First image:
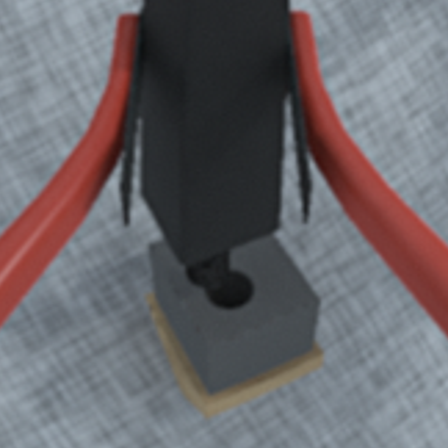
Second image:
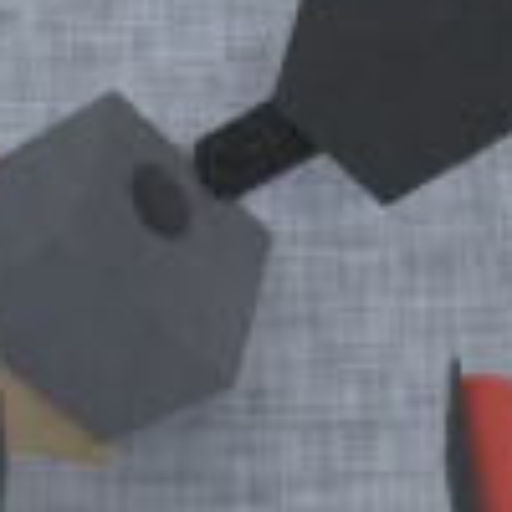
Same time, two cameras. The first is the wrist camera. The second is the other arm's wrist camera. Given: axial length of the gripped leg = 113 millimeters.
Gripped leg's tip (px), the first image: [207, 271]
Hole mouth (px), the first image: [229, 289]
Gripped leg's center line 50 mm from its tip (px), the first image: [211, 120]
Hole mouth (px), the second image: [159, 200]
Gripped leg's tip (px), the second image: [216, 169]
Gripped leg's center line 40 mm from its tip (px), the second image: [442, 44]
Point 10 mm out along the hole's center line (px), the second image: [212, 171]
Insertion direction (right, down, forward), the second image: [-0.71, 0.46, 0.53]
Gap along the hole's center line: 7 mm
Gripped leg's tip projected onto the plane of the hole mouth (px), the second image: [179, 190]
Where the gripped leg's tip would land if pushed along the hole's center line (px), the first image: [207, 288]

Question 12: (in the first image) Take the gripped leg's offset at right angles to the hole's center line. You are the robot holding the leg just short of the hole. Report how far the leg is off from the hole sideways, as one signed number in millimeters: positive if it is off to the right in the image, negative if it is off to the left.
-5 mm

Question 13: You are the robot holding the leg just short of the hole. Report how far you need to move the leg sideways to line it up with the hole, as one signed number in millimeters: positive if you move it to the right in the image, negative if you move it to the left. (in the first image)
+5 mm

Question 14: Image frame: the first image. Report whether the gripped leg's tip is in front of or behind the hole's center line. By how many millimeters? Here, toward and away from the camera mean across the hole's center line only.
0 mm

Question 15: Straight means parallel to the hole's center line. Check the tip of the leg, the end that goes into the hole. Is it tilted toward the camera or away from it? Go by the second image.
Away from it
